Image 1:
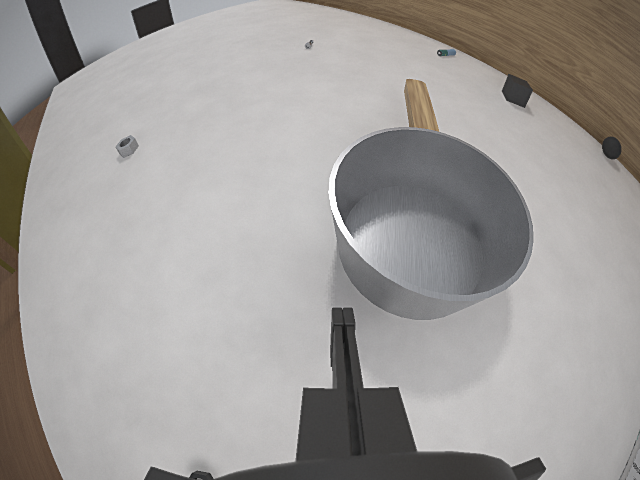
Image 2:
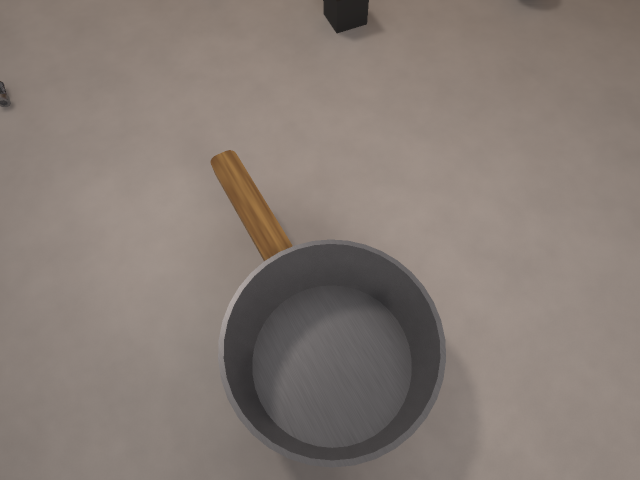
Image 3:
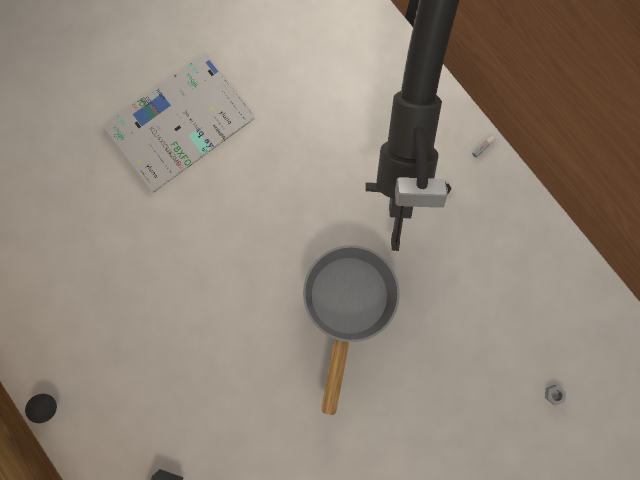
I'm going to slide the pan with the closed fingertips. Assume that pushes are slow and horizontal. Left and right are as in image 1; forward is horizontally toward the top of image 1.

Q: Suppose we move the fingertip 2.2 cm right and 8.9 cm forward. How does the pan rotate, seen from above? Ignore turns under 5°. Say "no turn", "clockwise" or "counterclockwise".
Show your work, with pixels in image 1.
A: The push goes from (341, 329) to (368, 199).
In image 1, it goes mostly up.
The center of mass is at (423, 220). Projected to the push's height, it's at (430, 207).
The push's line passes left of the center of mass.
Pushing up, left of the center of mass, turns it clockwise.
Answer: clockwise
